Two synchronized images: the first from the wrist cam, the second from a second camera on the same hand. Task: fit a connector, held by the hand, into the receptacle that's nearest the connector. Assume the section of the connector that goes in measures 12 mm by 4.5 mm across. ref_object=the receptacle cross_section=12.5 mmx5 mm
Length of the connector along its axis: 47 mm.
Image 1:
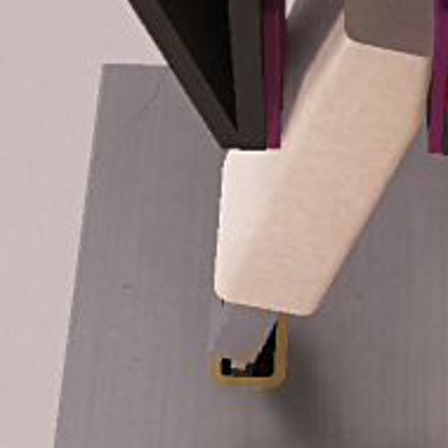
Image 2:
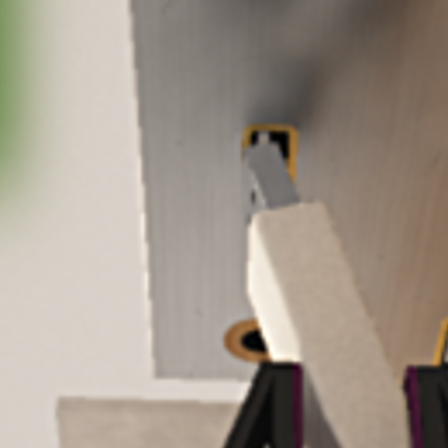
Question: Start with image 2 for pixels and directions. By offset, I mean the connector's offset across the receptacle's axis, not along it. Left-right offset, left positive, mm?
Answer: 1.4 mm

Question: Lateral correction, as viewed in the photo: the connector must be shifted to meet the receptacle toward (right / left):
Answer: Right

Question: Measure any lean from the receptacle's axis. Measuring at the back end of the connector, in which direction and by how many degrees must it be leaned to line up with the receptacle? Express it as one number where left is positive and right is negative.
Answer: +17°

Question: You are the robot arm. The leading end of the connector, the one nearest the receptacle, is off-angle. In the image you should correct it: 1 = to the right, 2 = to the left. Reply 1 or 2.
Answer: 1

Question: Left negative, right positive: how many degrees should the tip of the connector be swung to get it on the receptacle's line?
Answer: 17°

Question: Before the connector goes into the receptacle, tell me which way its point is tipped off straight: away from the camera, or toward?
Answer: Toward

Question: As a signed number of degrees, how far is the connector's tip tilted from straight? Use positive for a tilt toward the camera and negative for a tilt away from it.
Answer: +3°
